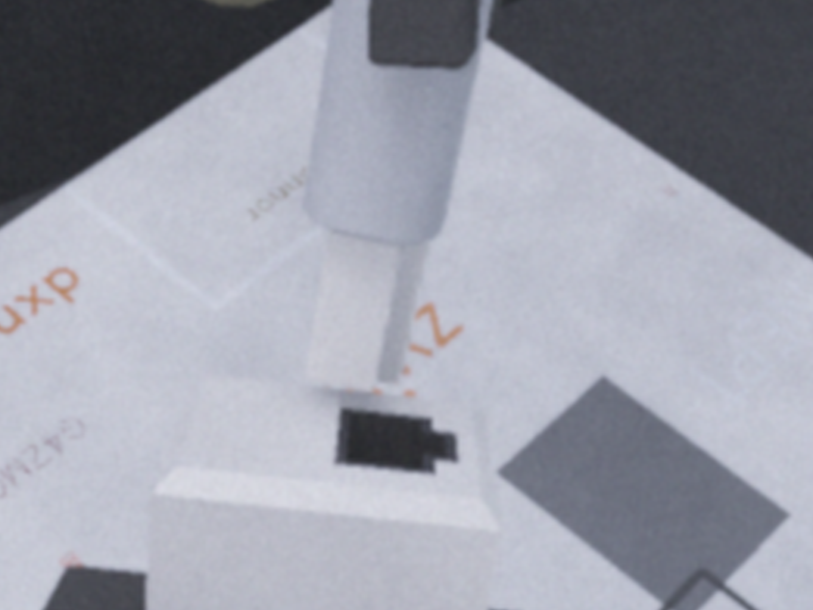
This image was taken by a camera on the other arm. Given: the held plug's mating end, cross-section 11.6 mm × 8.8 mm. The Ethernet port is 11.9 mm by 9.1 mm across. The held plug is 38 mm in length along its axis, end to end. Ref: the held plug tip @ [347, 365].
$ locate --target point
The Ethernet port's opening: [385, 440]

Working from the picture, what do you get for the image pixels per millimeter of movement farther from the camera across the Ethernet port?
4.1
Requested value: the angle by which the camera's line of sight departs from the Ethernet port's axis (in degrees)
68°
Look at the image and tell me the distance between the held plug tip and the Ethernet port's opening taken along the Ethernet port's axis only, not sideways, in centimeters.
0.2 cm
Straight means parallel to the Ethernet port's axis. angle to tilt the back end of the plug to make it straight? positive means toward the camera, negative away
-3°
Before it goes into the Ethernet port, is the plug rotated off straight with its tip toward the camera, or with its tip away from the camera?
It's rotated with its tip away from the camera.
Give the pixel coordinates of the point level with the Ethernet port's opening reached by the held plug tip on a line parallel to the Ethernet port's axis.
[345, 387]
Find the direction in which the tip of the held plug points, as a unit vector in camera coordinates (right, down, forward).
[-0.16, 0.82, 0.55]
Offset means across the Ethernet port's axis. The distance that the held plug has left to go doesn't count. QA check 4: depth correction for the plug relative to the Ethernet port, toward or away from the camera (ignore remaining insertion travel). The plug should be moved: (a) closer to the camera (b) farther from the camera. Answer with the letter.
a
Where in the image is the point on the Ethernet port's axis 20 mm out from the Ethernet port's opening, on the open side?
[412, 222]
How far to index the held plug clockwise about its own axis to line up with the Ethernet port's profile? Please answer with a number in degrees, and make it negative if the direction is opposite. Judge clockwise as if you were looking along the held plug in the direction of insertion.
-7
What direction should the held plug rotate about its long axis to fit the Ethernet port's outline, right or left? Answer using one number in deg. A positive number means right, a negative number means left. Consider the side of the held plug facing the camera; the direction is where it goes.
7
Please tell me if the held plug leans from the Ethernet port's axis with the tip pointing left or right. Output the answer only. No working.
left
